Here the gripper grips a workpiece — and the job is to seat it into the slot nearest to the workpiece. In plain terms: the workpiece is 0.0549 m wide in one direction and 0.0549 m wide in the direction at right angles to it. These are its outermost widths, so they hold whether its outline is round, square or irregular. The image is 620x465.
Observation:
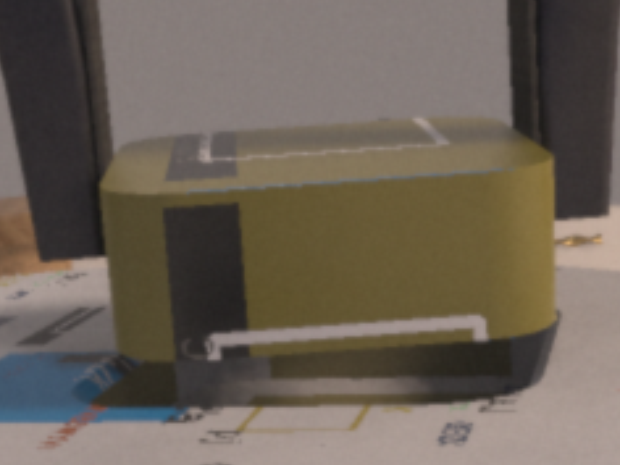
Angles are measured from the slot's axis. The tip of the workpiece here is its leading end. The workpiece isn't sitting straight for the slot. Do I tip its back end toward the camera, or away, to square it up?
Away
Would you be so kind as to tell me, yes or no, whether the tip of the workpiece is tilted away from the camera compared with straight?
Yes
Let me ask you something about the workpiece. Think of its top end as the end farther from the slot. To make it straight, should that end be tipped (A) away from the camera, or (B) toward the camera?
A
